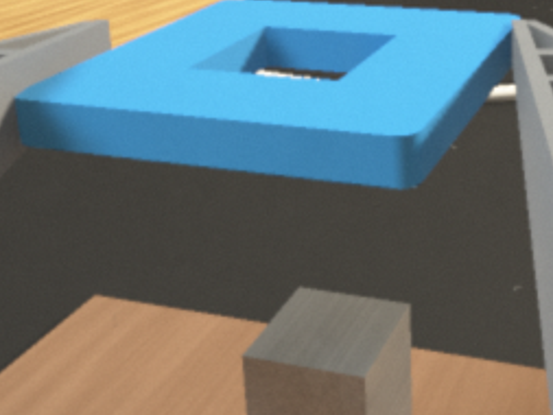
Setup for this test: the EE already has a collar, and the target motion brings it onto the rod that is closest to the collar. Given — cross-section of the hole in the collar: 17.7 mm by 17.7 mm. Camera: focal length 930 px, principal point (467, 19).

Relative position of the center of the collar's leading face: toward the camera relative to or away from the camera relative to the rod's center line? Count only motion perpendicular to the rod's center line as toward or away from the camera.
away

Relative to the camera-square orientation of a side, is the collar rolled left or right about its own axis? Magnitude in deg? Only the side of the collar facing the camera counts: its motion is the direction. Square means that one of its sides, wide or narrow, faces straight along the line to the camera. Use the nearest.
left, 27 degrees

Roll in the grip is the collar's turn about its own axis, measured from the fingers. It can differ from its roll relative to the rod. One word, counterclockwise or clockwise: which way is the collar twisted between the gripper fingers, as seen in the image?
clockwise

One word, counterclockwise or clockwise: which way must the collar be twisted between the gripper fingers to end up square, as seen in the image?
counterclockwise

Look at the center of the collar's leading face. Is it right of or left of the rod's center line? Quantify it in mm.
left, 1.9 mm

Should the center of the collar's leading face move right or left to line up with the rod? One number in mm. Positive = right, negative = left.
1.9

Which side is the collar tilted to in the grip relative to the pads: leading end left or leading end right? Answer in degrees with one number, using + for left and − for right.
-1
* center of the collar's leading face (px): (300, 94)
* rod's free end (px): (329, 328)
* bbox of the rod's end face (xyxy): [241, 287, 409, 377]
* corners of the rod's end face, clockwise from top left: (299, 287), (409, 304), (364, 377), (241, 355)
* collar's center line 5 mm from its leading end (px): (298, 53)
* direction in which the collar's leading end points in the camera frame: [0.01, 0.97, 0.26]
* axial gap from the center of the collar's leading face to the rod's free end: 28.8 mm
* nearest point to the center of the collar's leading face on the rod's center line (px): (318, 104)
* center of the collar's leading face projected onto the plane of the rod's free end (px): (312, 312)
